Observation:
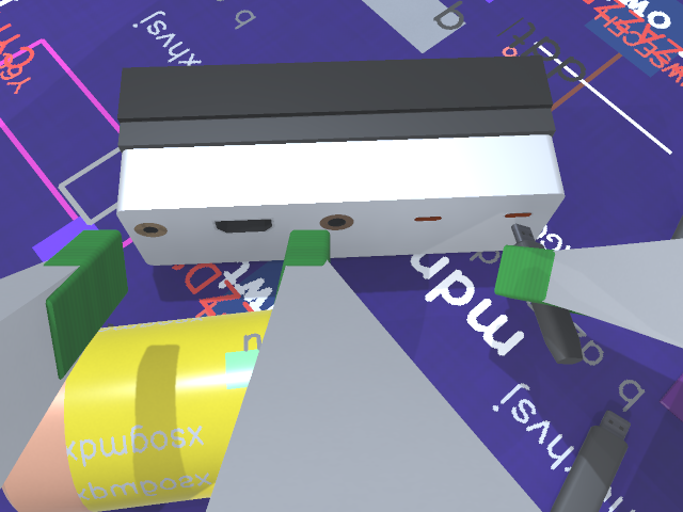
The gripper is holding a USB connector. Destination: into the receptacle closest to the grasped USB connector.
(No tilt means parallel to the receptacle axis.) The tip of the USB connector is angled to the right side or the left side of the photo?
It is angled to the left side.

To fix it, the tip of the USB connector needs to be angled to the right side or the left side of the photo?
It needs to be angled to the right side.

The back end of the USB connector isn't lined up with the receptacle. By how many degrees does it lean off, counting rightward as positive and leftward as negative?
+8.4°

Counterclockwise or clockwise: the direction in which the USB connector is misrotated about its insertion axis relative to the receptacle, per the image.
clockwise

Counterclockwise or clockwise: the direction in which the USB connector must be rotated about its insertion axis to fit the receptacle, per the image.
counterclockwise

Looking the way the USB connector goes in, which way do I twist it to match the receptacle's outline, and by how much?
Counterclockwise, 36.2°
